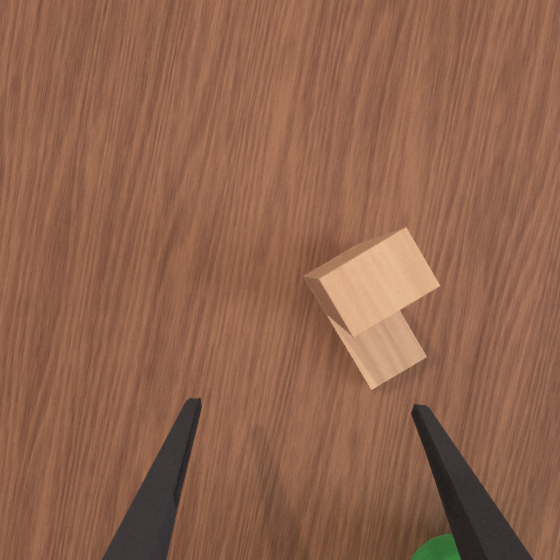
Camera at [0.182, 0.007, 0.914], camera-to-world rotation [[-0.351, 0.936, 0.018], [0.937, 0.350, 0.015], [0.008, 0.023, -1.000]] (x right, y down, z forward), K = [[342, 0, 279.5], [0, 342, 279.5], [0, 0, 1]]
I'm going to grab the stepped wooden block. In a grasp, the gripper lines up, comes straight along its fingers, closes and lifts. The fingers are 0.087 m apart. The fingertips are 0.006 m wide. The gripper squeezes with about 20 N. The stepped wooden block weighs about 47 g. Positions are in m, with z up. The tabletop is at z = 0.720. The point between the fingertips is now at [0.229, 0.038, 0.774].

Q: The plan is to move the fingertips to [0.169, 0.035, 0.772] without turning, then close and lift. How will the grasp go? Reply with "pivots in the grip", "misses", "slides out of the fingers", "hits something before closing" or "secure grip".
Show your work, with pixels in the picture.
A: Open fingertips: [246, 263] and [456, 270]
Their height above the table: 0.052 m
Way in: clear.
The fingers overlap it by 0.028 m from their tips.
Width at the pads: 0.041 m
Once gripped, the pads press on it head-on.
Weight: about 47 g
Center of mass: [359, 292]
The pads can hold that.
Answer: secure grip
